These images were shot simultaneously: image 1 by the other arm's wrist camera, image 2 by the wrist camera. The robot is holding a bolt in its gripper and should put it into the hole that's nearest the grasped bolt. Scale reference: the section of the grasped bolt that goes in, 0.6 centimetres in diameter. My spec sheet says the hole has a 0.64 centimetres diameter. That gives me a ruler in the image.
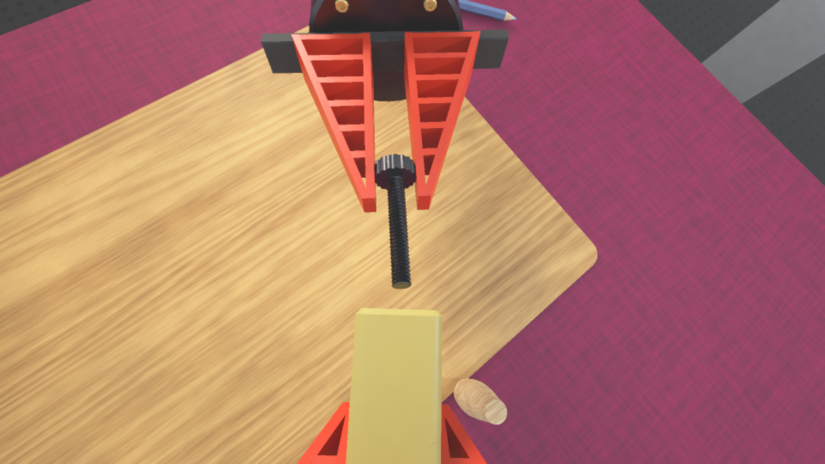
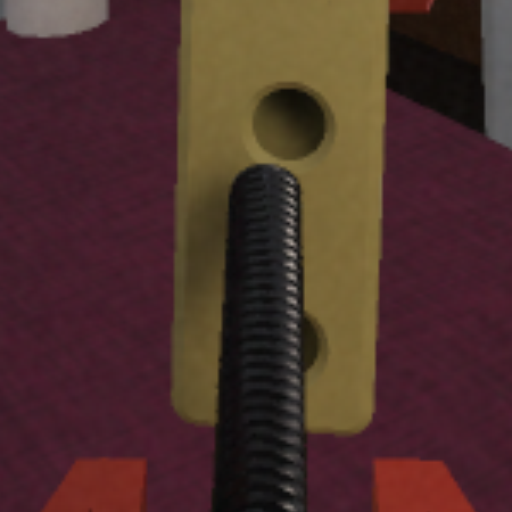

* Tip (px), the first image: [401, 286]
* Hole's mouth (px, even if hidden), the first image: [396, 309]
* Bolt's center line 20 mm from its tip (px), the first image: [398, 225]
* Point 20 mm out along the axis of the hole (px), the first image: [399, 239]
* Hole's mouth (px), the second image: [288, 128]
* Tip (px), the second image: [265, 192]
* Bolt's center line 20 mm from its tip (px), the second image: [261, 379]
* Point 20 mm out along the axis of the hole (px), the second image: [265, 231]
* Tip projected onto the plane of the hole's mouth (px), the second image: [272, 159]
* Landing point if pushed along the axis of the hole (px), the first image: [400, 310]
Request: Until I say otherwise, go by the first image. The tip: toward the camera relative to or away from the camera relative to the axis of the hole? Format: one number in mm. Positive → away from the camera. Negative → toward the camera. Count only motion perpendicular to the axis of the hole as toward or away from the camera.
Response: +2.8
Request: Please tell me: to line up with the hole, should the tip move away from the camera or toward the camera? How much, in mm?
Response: 2.8 mm toward
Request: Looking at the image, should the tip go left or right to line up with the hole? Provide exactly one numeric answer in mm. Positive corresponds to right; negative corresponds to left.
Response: -1.3
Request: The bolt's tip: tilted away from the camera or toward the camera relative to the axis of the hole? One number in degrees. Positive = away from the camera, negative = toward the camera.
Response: -13
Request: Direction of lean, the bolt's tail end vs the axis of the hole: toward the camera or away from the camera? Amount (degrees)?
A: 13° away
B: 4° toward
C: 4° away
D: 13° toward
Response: A
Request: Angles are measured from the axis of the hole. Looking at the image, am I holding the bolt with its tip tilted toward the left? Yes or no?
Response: No
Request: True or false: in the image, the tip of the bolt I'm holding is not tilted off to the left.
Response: True
